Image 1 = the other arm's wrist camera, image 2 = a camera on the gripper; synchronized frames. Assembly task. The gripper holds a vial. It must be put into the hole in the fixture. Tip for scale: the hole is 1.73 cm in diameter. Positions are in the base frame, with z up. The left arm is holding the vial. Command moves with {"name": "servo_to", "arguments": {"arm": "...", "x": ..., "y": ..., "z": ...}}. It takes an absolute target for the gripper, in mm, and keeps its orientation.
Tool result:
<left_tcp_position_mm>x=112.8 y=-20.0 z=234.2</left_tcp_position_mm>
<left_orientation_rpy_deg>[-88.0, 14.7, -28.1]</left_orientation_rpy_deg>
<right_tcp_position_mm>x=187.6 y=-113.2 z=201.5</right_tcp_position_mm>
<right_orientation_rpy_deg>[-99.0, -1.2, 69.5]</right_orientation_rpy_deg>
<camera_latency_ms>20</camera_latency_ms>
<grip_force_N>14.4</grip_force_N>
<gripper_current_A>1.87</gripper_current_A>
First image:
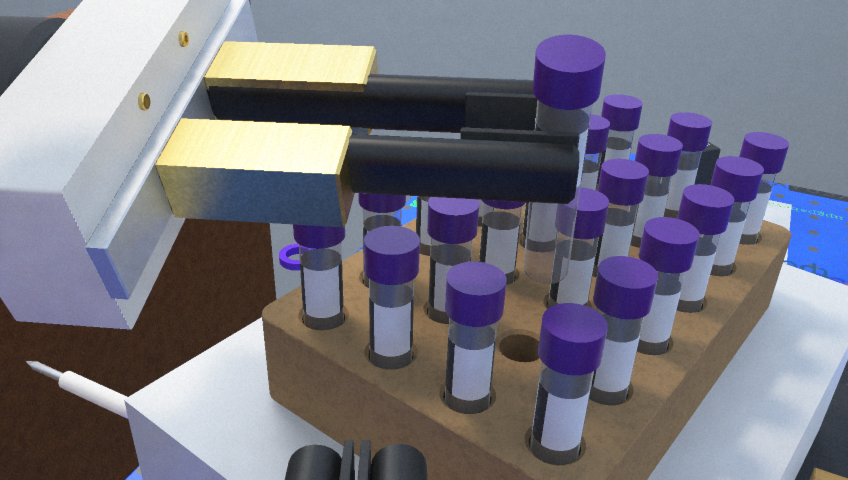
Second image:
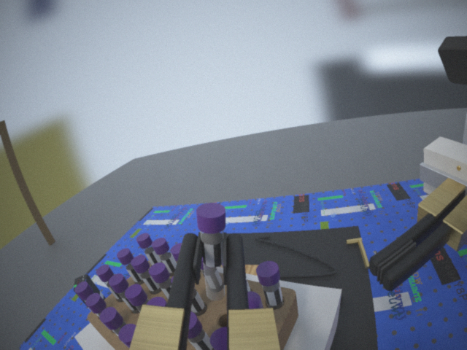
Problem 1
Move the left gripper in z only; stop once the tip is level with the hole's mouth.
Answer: {"name": "servo_to", "arguments": {"arm": "left", "x": 112.8, "y": -20.0, "z": 198.2}}
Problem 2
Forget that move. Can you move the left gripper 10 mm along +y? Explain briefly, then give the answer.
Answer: Now at x=112.8 y=-20.0 z=234.2
Move by x=0.0 y=10.0 z=0.0
x: 112.8 + 0.0 = 112.8
y: -20.0 + 10.0 = -10.0
z: 234.2 + 0.0 = 234.2
Answer: {"name": "servo_to", "arguments": {"arm": "left", "x": 112.8, "y": -10.0, "z": 234.2}}
